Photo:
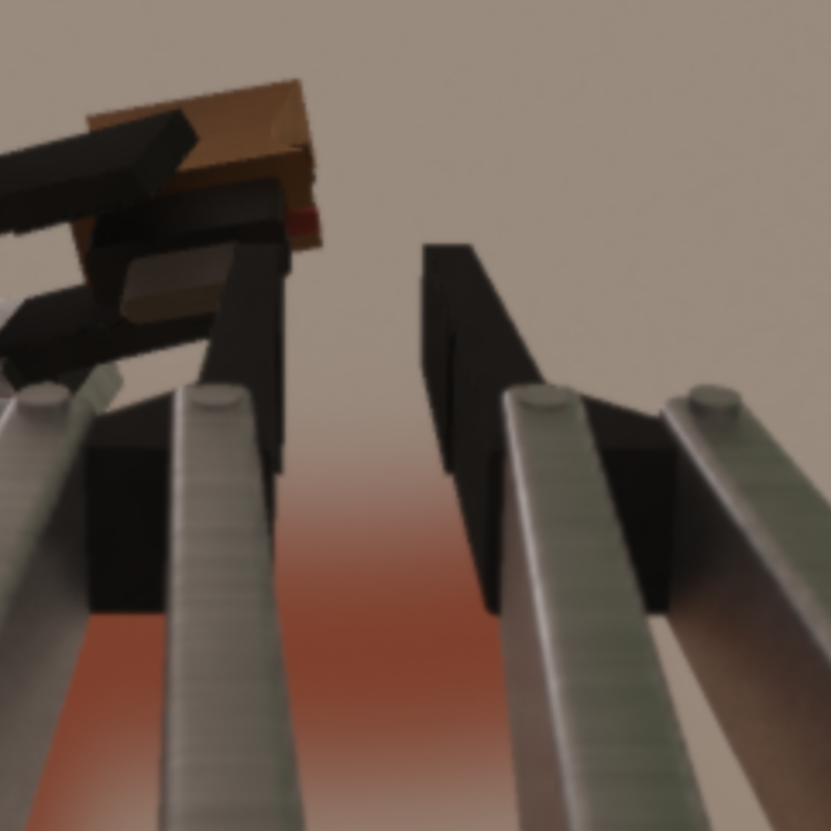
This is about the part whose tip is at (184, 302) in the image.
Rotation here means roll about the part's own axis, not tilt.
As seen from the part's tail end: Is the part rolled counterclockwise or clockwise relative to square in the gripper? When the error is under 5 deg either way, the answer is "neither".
counterclockwise
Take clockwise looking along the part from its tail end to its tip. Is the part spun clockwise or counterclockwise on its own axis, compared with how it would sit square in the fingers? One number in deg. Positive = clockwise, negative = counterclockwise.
-19
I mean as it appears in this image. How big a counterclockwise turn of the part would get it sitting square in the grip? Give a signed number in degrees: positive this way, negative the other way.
19
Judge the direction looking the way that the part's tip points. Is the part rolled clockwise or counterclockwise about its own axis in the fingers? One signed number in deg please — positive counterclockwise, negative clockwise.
19
